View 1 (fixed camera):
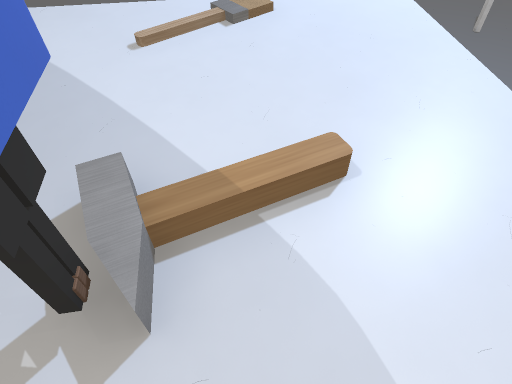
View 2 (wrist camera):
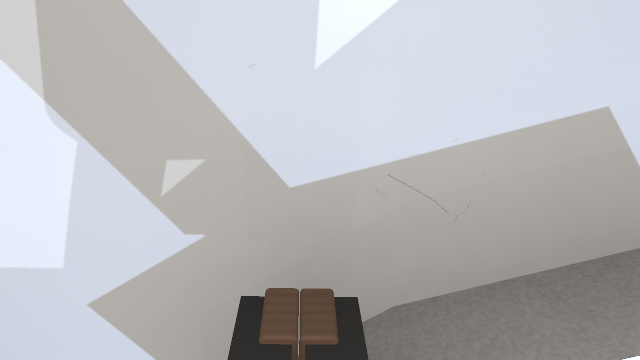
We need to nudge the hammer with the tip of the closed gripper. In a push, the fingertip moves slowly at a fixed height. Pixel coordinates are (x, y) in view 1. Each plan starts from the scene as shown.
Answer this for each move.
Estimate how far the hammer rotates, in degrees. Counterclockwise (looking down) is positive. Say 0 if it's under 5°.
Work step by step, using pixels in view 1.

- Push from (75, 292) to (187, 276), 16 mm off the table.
Center of mass: (129, 218)
Looking along the push, its line passes 49 mm right of the center of mass.
Pushing on the right turns it counterclockwise.
Answer: 32

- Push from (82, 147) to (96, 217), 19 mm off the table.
Center of mass: (129, 218)
Looking along the push, its line passes 19 mm right of the center of mass.
Pushing on the right turns it counterclockwise.
Answer: 21
